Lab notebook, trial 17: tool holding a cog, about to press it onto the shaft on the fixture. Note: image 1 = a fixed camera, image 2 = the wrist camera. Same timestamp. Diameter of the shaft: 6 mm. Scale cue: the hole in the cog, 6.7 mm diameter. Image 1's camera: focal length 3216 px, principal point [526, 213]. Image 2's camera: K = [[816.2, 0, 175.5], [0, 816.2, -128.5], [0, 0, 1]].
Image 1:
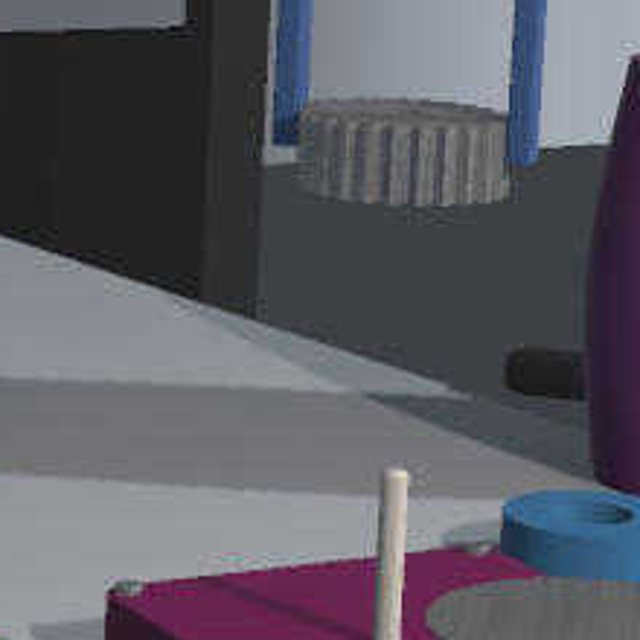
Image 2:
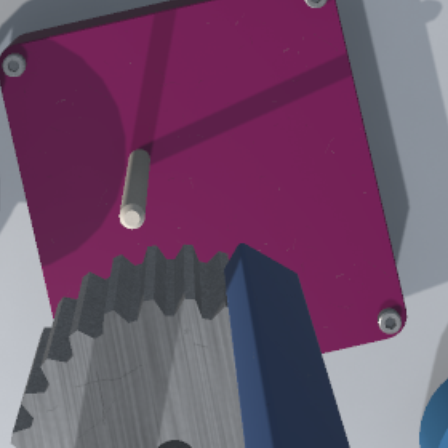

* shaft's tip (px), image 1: [395, 469]
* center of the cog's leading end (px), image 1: [402, 188]
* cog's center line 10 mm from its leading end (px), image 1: [404, 142]
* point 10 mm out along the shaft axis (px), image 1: [397, 424]
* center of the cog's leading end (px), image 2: [175, 388]
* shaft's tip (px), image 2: [131, 218]
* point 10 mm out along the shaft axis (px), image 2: [129, 237]
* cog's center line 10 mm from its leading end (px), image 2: [174, 431]
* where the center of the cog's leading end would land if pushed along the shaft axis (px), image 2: [175, 225]
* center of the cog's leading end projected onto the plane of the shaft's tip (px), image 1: [387, 458]
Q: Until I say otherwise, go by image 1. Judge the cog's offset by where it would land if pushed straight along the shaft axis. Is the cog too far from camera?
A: Yes
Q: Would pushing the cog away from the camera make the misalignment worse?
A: Yes
